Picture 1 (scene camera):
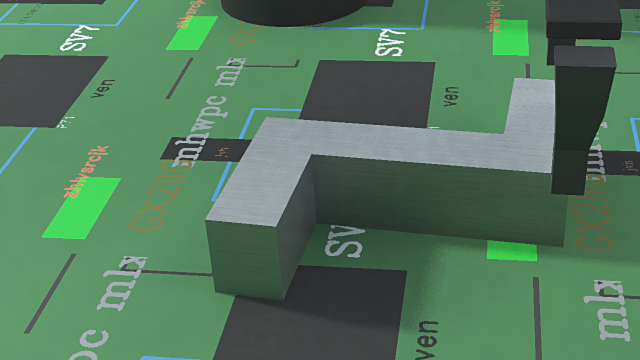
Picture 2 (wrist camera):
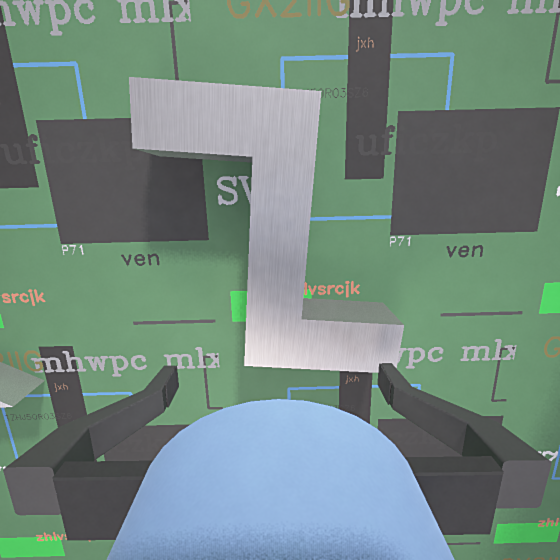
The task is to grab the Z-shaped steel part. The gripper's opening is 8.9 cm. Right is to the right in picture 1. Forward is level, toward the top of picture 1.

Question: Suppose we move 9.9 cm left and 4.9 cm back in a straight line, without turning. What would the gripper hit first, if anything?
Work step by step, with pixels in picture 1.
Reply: Path of the gripper's tip: [563, 119] to [288, 206]
Height above the table: 4.6 cm to 4.6 cm
Nothing is in the way.
Answer: Nothing
